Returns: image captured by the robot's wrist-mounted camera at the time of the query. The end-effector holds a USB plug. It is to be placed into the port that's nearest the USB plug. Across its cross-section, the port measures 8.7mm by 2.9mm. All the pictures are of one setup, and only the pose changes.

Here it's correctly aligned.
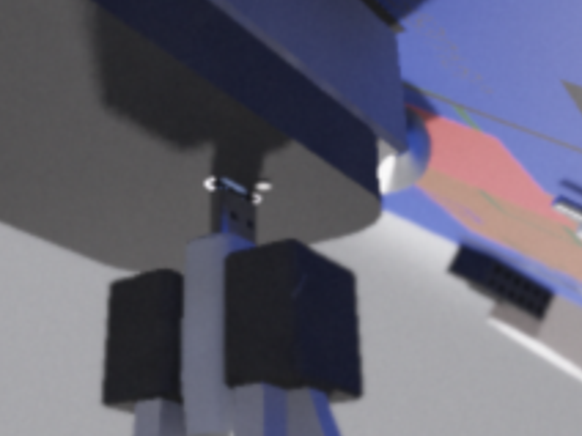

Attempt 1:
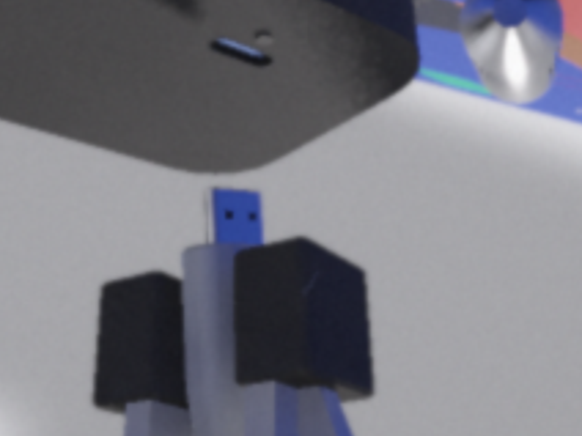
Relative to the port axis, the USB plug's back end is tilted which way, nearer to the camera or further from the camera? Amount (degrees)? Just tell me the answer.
Further, 13°
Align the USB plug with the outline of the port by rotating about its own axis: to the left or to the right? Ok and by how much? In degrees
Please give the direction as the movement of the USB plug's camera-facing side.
0°
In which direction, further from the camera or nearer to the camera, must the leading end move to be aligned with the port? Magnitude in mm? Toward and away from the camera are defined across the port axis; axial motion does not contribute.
Nearer, 12.7 mm
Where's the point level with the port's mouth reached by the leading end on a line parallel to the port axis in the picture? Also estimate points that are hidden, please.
(231, 104)
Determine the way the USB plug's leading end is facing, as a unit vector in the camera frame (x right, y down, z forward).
[-0.05, -0.95, 0.32]

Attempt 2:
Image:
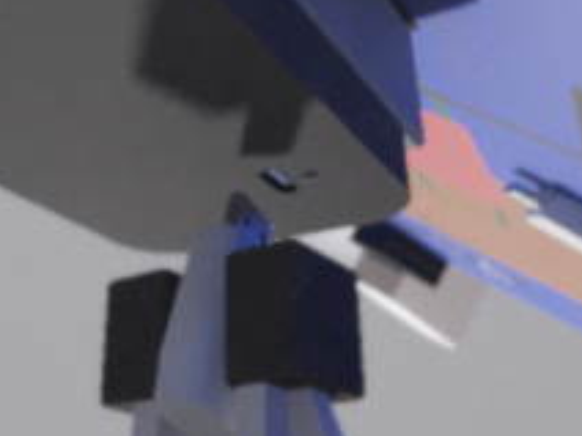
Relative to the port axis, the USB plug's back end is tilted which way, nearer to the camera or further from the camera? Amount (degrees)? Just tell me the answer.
Nearer, 17°
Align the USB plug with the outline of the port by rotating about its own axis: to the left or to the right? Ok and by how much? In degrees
Right, 8°
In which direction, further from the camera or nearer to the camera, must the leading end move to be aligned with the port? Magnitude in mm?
Further, 1.3 mm
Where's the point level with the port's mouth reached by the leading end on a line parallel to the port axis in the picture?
(250, 179)
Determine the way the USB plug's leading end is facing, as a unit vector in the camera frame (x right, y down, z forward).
[0.20, -0.69, 0.69]

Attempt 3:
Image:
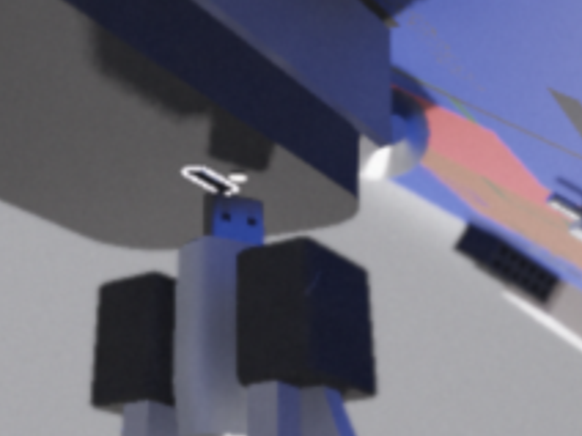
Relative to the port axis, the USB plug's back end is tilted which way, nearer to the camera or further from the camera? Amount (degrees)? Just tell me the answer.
Nearer, 3°
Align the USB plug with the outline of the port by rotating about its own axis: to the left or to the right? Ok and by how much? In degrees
Right, 27°
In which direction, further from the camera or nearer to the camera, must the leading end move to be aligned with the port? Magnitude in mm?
Further, 1.1 mm
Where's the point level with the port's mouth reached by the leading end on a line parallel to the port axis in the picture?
(235, 178)
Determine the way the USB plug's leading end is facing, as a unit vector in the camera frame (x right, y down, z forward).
[0.00, -0.86, 0.52]

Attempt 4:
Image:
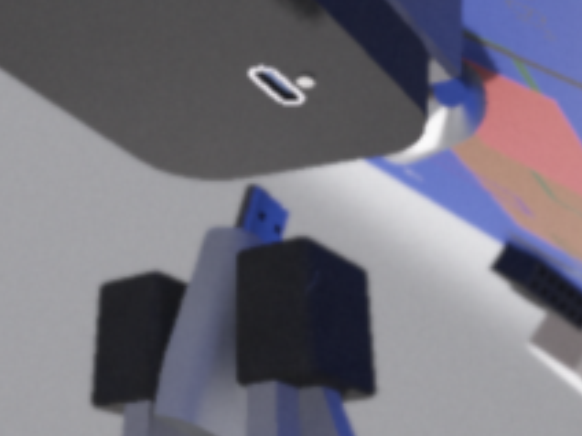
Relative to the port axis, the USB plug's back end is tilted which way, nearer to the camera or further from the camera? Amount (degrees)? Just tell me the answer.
0°
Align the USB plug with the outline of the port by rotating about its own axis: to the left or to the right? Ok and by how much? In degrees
0°
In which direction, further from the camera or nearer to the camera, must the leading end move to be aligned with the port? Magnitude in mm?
Nearer, 7.2 mm
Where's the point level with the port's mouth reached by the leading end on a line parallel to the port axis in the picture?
(279, 113)
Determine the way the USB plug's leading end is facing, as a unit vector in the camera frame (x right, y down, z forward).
[0.28, -0.83, 0.49]

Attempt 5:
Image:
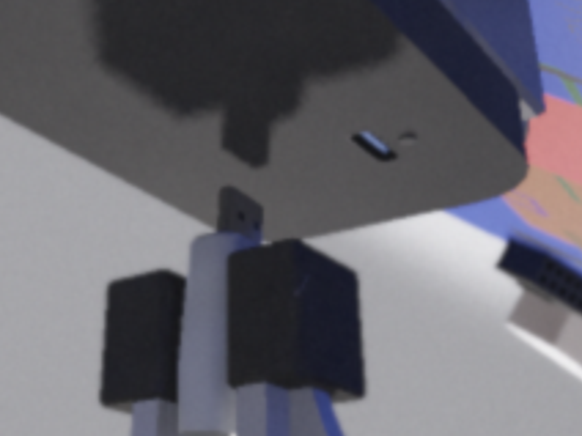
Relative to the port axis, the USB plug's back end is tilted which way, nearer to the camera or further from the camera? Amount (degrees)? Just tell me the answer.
0°
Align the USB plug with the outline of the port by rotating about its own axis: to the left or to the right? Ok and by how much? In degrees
Left, 2°
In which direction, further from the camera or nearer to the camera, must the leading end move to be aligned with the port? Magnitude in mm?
Nearer, 8.3 mm
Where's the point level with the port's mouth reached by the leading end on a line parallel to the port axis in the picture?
(242, 176)
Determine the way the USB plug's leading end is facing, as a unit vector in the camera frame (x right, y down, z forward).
[0.07, -0.85, 0.52]

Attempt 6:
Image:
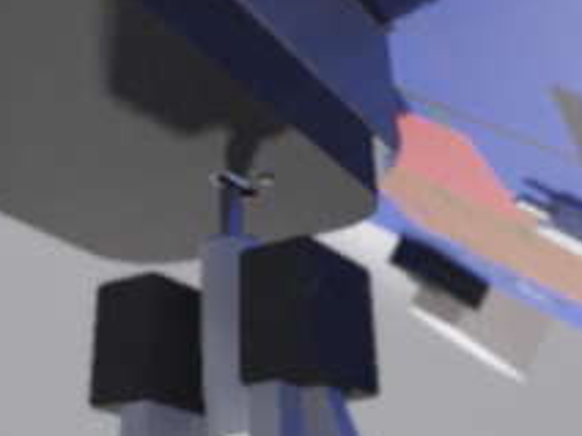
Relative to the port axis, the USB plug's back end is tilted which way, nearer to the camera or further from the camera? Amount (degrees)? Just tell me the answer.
Further, 2°
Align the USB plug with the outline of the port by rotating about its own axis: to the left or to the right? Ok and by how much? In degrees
Left, 26°
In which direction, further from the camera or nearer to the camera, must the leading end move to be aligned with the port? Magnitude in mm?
Further, 1.6 mm
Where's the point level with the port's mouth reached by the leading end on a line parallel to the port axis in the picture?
(230, 180)
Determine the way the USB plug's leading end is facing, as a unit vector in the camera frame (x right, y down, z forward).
[-0.04, -0.88, 0.47]
